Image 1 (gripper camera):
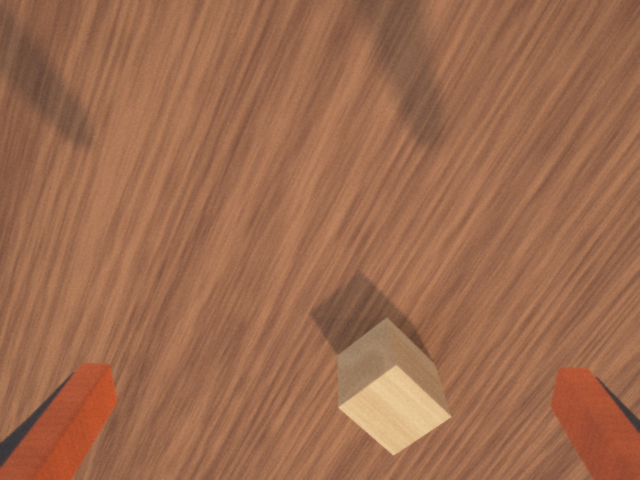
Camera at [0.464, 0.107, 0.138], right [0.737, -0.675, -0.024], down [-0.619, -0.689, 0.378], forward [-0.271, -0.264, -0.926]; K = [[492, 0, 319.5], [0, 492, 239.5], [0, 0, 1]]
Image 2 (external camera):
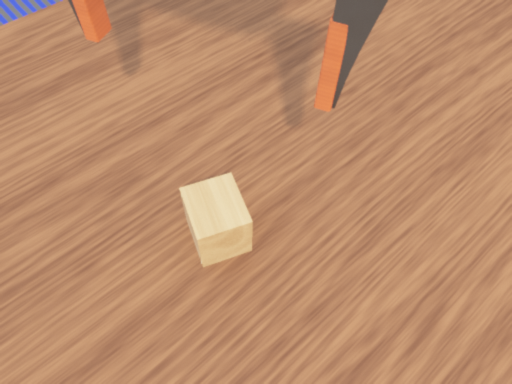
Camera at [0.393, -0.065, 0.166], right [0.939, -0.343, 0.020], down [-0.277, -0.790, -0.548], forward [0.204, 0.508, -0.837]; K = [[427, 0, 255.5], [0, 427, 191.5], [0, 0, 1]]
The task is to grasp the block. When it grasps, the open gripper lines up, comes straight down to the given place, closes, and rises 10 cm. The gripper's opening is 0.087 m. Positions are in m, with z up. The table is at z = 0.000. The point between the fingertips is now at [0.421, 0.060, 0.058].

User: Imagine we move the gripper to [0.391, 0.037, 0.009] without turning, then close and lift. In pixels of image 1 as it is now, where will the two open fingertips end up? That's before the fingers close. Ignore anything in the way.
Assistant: [175, 377] and [446, 380]

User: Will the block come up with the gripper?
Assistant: Yes

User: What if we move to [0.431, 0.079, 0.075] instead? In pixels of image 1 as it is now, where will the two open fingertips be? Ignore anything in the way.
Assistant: [11, 345] and [586, 350]

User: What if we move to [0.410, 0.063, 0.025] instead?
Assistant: [131, 316] and [459, 318]

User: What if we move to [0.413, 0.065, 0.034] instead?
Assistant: [119, 321] and [471, 323]
